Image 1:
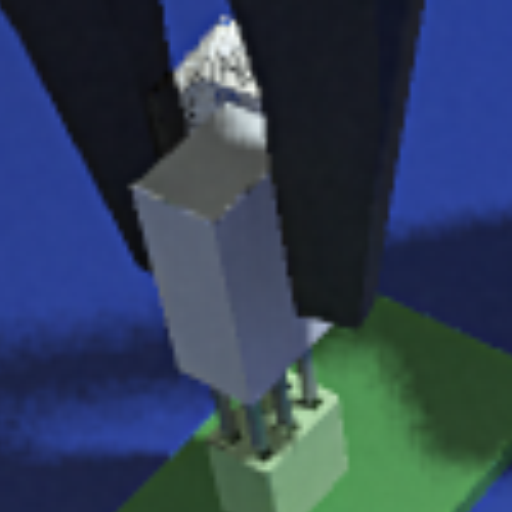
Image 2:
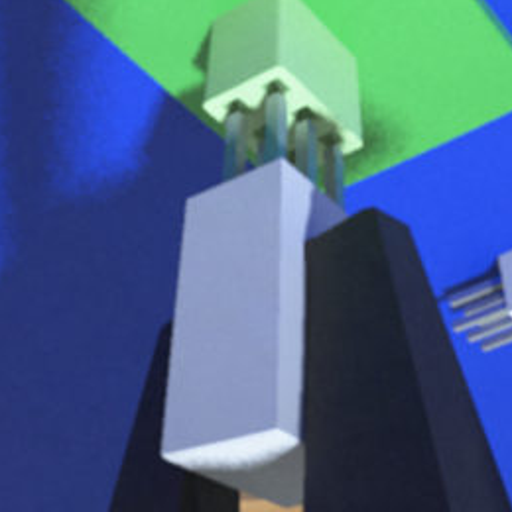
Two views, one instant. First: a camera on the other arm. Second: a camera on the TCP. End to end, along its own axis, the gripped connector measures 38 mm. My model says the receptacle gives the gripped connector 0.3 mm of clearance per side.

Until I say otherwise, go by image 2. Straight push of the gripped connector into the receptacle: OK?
Yes. It's lined up and straight, so guide it straight in.
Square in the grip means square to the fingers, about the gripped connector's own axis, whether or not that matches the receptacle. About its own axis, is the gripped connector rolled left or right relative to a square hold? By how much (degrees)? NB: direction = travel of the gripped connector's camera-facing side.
right, 11 degrees
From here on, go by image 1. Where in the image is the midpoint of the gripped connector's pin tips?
[270, 413]
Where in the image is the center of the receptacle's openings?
[272, 418]
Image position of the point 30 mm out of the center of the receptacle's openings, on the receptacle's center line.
[233, 227]
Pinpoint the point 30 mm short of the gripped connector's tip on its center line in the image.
[231, 219]
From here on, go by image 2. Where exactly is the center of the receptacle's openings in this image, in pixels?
[284, 126]
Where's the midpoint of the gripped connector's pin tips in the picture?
[286, 134]
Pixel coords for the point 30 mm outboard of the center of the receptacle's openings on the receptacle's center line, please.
[281, 381]
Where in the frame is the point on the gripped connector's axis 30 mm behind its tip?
[282, 392]
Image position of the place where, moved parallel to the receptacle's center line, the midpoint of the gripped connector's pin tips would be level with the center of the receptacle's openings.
[286, 127]
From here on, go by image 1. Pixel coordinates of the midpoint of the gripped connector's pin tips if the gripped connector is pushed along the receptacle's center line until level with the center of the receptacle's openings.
[271, 419]
